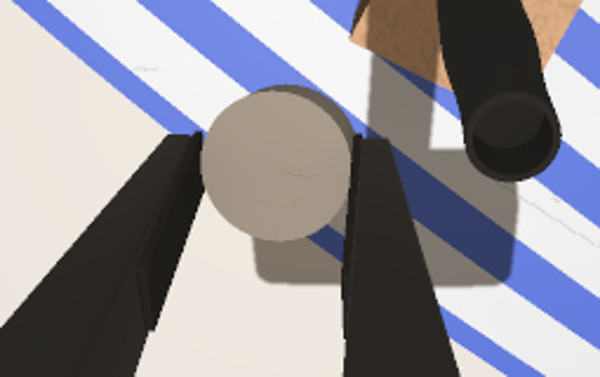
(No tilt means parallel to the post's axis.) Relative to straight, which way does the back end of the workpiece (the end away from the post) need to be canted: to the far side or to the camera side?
Far side
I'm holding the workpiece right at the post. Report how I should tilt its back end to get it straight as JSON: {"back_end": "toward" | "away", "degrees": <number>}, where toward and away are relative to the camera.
{"back_end": "away", "degrees": 14}
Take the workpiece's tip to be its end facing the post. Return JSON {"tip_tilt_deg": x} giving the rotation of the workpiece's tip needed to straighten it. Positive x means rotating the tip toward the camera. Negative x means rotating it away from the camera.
{"tip_tilt_deg": 14}
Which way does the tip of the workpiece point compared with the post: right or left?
Right
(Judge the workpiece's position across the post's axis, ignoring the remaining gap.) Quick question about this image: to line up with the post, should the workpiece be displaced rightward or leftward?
It should be displaced rightward.
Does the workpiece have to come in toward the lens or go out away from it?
in
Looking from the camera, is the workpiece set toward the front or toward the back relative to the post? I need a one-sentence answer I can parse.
It is set toward the back.
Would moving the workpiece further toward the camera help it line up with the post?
Yes
